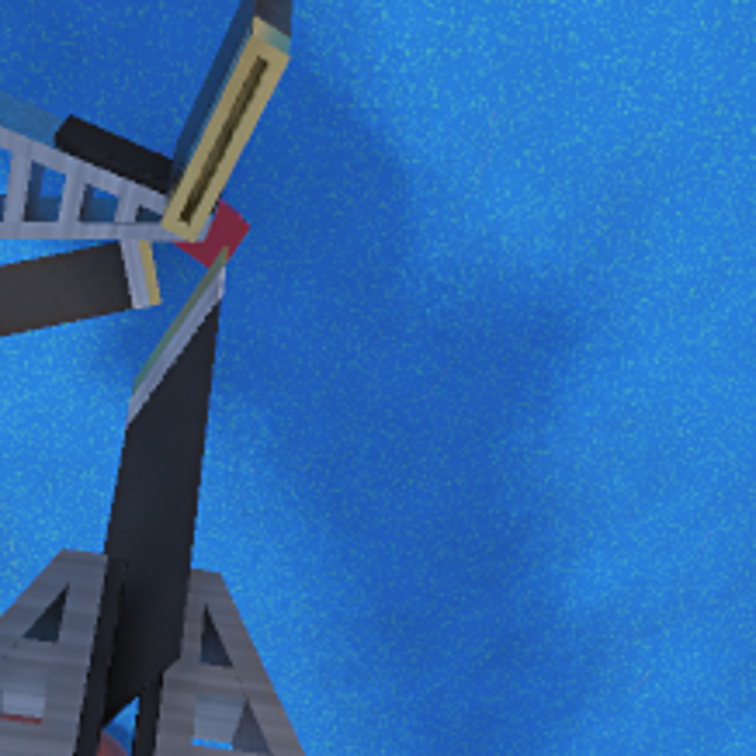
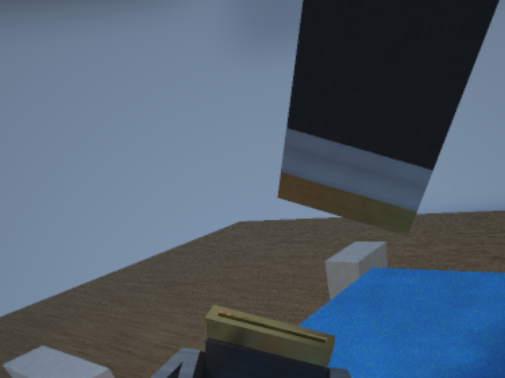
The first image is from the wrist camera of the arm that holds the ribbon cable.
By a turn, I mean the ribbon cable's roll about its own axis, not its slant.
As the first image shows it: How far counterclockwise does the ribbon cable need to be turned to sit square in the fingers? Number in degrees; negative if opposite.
22
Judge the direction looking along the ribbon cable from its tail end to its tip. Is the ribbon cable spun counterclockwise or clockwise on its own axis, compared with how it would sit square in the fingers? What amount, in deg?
22° clockwise
